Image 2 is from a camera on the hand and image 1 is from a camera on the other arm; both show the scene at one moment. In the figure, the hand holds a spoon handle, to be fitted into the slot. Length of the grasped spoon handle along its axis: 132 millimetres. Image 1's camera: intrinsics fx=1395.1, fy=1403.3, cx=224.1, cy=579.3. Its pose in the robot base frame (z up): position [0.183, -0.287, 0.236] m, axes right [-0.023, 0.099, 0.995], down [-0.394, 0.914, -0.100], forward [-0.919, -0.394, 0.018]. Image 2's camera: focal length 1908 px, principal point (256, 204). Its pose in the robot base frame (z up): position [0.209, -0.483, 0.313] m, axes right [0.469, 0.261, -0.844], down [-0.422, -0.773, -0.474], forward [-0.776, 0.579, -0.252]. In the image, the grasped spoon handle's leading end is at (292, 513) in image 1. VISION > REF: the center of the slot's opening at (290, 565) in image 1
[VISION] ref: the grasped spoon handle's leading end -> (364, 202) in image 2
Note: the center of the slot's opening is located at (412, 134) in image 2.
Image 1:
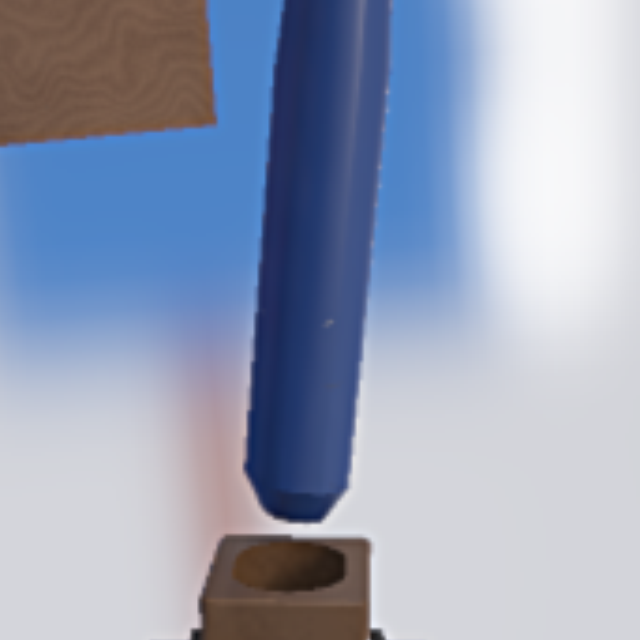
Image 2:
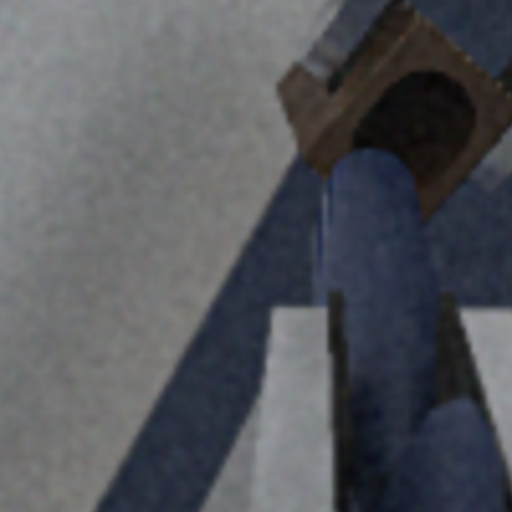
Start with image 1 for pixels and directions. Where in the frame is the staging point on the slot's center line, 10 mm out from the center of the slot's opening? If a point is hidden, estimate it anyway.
(290, 472)
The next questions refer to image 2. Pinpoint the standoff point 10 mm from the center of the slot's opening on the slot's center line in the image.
(425, 152)
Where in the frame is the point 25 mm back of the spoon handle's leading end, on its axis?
(370, 258)
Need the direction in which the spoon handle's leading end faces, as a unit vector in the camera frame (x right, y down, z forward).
[0.03, -0.23, 0.97]
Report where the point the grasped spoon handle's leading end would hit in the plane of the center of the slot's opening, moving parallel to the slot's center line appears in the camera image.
(361, 196)
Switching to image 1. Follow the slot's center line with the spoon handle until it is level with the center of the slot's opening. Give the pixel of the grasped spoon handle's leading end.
(292, 537)
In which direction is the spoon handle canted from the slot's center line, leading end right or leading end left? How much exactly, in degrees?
5° left
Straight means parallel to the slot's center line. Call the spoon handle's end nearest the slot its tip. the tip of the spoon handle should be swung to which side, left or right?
right
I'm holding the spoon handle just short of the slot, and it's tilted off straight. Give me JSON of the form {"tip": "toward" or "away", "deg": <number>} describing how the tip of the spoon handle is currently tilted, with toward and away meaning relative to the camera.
{"tip": "toward", "deg": 3}
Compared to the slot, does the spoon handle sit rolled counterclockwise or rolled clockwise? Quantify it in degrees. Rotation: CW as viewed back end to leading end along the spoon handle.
25° counterclockwise
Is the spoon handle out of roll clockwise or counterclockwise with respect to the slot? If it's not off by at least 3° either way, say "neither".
Counterclockwise
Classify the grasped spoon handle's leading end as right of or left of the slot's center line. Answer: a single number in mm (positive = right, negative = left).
+0.3
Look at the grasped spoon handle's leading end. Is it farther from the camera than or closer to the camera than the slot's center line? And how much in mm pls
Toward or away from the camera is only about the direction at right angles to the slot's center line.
9.4 mm farther
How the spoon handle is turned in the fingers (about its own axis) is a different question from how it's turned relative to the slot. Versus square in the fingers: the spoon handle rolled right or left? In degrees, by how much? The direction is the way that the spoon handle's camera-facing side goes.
16° left
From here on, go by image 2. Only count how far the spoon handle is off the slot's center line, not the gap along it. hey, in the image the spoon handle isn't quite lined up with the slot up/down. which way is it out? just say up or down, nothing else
down
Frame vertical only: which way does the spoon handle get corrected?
Toward the top
